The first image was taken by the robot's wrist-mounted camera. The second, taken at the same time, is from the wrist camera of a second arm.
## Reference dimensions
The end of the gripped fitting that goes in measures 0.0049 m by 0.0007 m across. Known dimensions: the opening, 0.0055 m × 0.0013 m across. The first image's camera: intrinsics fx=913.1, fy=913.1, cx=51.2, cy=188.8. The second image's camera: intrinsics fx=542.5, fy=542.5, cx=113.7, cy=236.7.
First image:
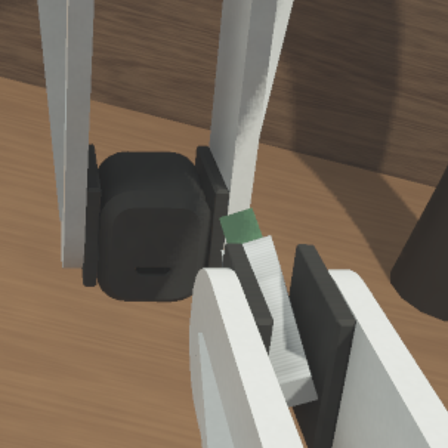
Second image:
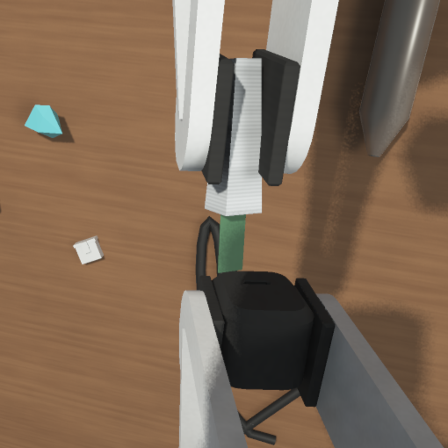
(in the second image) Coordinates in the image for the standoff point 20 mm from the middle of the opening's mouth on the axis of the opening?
(269, 187)
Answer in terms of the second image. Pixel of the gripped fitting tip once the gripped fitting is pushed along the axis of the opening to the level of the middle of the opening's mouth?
(223, 321)
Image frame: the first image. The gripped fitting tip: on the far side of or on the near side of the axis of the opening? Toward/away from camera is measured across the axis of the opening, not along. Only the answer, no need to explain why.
near side
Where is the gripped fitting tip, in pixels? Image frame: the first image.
(236, 214)
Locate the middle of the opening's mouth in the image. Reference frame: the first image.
(152, 271)
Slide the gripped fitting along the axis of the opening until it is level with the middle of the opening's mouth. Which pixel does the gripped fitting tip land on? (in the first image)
(224, 182)
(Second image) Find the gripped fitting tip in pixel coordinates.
(229, 270)
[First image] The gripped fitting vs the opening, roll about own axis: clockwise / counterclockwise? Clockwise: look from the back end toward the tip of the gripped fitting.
counterclockwise
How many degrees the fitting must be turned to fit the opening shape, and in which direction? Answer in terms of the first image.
22° clockwise
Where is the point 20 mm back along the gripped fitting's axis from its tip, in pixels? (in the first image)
(267, 309)
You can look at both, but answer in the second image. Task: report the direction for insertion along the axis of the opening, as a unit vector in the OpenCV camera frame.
[-0.02, 0.93, 0.36]
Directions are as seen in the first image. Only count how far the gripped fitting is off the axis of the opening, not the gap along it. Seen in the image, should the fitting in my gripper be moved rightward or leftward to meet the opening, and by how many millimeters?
Leftward, 14 mm
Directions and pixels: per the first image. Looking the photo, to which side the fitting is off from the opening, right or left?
Right
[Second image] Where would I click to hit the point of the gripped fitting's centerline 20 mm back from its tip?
(235, 151)
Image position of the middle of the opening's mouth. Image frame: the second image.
(256, 282)
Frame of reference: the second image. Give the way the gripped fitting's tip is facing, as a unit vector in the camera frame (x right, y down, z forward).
[0.00, 0.97, 0.25]
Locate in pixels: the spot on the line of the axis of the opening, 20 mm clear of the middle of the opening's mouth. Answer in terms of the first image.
(168, 349)
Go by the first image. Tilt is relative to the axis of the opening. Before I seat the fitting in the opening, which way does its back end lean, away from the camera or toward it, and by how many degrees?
Away from the camera, by 7 degrees.
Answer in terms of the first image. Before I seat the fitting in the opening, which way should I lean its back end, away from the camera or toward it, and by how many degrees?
Toward the camera, by 7 degrees.
